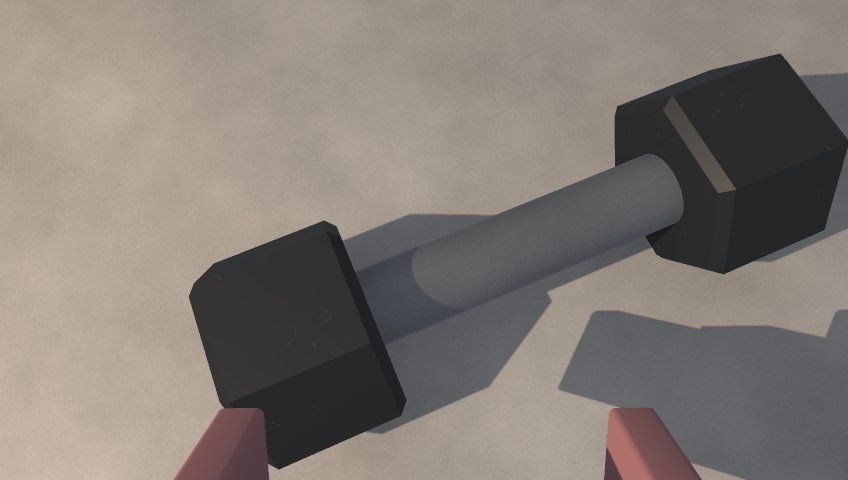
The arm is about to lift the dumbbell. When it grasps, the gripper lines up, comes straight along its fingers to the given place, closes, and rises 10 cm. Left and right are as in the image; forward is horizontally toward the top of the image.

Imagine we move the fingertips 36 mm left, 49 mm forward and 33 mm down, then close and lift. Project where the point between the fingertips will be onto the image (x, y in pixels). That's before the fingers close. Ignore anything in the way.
(300, 266)

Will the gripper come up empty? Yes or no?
Yes

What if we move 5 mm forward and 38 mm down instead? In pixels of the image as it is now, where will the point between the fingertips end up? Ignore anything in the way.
(435, 440)
